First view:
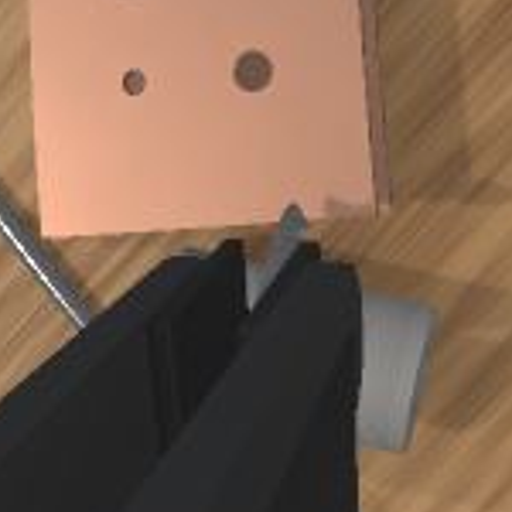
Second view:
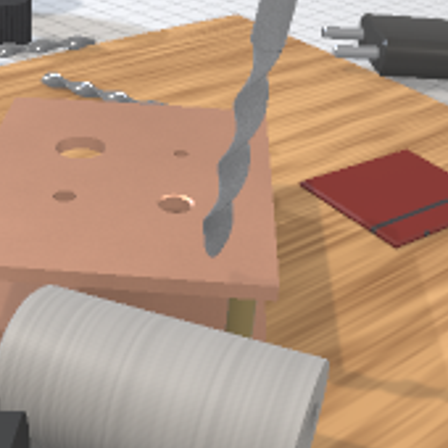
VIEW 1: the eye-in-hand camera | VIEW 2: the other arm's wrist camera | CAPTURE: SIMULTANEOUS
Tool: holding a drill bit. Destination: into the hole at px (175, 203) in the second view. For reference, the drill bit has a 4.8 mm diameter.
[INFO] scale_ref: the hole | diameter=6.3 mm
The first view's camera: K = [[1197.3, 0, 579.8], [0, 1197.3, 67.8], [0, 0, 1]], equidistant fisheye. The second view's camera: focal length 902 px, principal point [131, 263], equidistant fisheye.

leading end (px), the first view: [296, 216]
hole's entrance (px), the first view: [252, 71]
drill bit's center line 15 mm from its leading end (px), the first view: [290, 238]
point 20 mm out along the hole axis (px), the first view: [220, 59]
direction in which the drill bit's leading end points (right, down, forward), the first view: [-0.17, -0.10, 0.98]
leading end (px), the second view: [211, 247]
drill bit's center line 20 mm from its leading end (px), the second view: [237, 153]
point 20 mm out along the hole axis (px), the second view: [180, 107]
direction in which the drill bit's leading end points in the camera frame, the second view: [-0.14, 0.69, 0.71]
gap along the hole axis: 0.63 cm
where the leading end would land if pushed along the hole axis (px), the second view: [208, 278]
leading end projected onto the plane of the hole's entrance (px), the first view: [304, 215]
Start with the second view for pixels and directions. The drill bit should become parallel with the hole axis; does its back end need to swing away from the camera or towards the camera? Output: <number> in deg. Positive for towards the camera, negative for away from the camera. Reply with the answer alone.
-12
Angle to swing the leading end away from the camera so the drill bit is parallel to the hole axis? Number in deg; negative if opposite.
-12
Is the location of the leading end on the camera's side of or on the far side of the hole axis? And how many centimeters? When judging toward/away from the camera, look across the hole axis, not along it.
2.47 cm to the camera's side
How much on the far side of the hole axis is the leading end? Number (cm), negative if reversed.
-2.47
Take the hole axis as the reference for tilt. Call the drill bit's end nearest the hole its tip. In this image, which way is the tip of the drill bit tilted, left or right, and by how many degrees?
Left, 8 degrees
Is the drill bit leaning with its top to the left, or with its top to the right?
Top to the right
